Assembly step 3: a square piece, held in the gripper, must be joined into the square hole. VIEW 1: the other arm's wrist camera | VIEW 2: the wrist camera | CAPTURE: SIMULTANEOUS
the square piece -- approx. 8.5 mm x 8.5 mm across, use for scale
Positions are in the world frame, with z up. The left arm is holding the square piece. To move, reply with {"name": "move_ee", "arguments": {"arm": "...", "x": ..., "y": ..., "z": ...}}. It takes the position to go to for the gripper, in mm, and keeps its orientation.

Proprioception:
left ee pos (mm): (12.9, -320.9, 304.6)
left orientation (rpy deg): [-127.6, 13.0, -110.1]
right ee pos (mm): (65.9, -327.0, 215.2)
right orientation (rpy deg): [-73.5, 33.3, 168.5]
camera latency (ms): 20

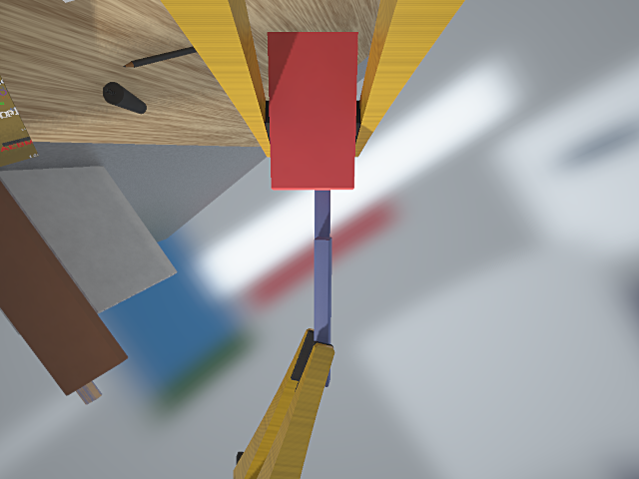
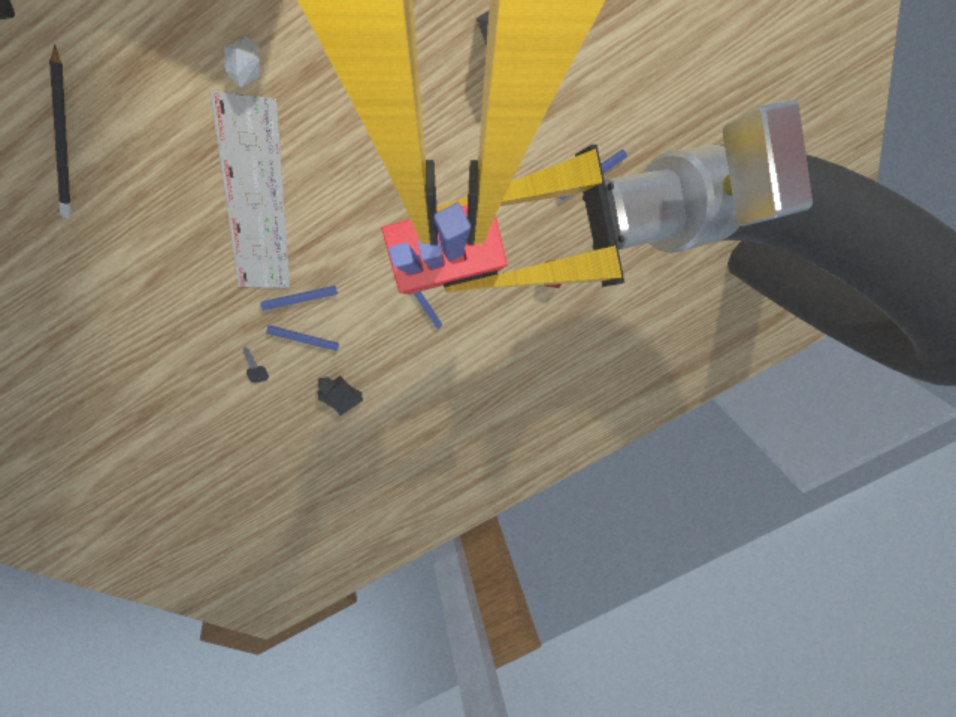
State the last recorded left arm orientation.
[-127.6, 13.0, -110.1]
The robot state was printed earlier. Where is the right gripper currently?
(65.9, -327.0, 215.2)
